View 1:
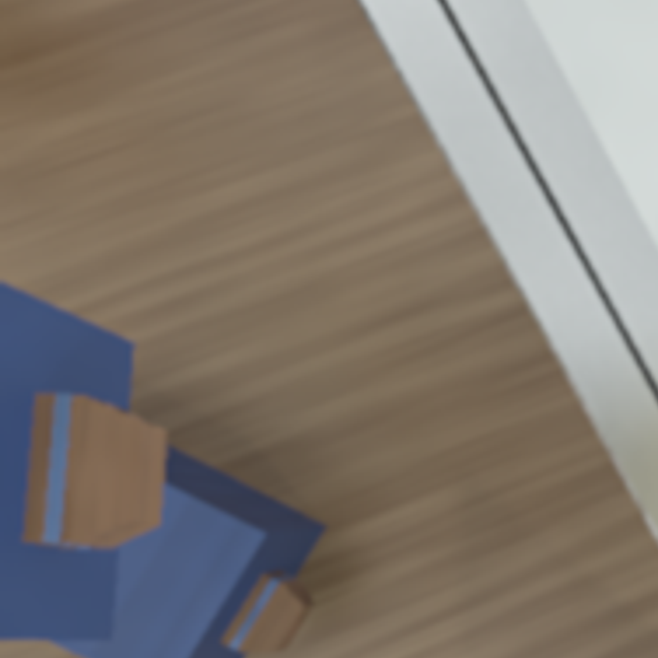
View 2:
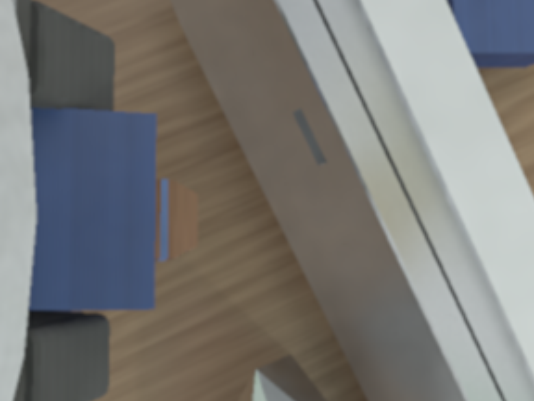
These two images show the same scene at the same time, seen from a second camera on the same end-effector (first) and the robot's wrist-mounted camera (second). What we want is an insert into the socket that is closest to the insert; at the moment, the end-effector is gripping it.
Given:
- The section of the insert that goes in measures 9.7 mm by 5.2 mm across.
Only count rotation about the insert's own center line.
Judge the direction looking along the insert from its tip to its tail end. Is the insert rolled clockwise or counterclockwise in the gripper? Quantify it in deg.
Clockwise, 8°

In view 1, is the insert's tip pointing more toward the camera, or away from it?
Toward

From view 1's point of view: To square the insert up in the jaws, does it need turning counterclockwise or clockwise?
Counterclockwise
